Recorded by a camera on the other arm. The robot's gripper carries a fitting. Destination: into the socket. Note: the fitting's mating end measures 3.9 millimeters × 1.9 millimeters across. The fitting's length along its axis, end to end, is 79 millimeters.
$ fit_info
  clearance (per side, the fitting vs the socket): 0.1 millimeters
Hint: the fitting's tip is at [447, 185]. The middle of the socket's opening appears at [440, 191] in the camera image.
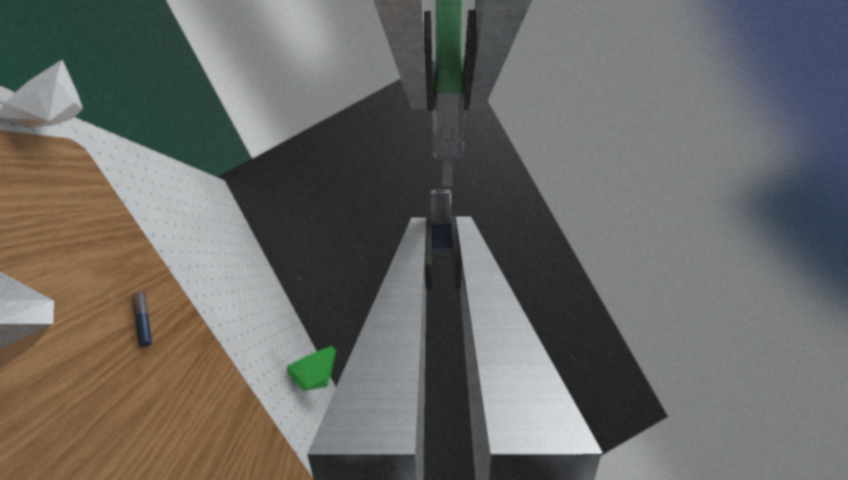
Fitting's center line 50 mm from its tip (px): [448, 44]
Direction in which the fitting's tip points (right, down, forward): [0.01, 0.94, 0.35]
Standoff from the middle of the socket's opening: 2.2 mm
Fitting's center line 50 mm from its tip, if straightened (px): [446, 44]
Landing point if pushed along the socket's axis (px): [447, 191]

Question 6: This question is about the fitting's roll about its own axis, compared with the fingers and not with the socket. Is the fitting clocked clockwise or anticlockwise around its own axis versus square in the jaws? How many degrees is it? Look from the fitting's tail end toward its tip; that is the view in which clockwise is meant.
Can't tell exactly from this view: somewhere between 27° clockwise and 20° anticlockwise. I'd look again from closer, or from another side.

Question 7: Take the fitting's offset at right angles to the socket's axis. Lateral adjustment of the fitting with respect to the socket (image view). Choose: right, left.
Left

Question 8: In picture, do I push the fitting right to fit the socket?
No

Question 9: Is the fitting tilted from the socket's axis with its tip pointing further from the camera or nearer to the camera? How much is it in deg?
Further, 2°

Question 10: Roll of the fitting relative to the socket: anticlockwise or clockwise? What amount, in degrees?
Can't tell exactly from this view: somewhere between 25° clockwise and 22° anticlockwise. A closer look or another angle would help.

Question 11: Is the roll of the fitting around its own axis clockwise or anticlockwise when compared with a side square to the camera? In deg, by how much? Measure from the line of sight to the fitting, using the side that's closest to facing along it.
Hard to tell from this view: probably between 0° and 47° anticlockwise. A closer look or another angle would help.
